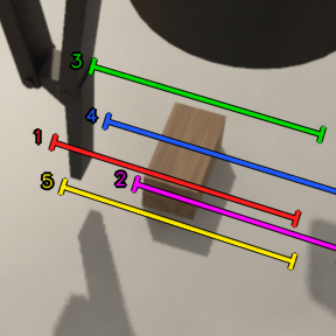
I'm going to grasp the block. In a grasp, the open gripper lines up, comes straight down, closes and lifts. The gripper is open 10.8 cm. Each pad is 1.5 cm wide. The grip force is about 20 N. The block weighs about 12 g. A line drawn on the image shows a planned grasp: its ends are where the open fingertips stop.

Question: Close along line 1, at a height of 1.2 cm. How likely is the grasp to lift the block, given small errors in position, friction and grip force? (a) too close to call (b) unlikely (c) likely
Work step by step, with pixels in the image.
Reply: Open fingertips: (53, 142) and (296, 218)
Way in: clear.
The fingers overlap it by 0.8 cm from their tips.
Width at the pads: 2.2 cm
Once gripped, the pads press on it head-on.
Weight: about 12 g
Center of mass: (184, 160), 1.3 cm horizontally from the middle of where it's gripped
The pads can hold that.
Answer: c
